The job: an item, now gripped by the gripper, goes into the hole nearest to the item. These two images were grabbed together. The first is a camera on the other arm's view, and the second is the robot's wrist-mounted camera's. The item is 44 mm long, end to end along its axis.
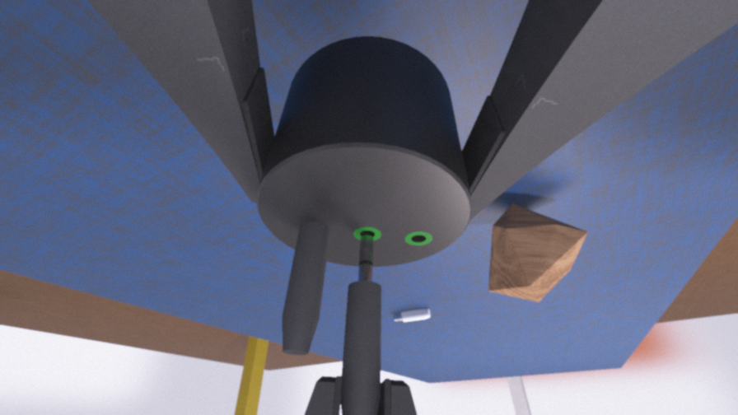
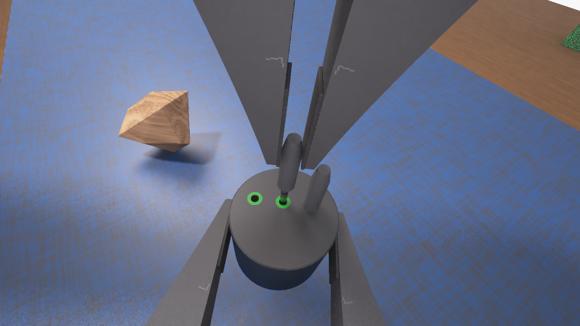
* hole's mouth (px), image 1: [367, 234]
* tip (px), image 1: [367, 236]
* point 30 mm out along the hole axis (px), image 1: [362, 358]
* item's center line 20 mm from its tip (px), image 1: [363, 312]
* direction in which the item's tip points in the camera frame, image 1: [0.03, -0.81, 0.58]
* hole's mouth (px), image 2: [283, 201]
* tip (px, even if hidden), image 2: [283, 199]
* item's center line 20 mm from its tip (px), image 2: [287, 176]
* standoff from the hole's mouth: 0.0002 m
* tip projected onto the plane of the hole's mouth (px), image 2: [283, 199]
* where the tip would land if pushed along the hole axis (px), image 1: [367, 236]

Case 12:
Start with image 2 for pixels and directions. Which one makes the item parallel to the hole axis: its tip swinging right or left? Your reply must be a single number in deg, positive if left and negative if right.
0

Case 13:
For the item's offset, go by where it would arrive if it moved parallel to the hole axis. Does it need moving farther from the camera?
No.
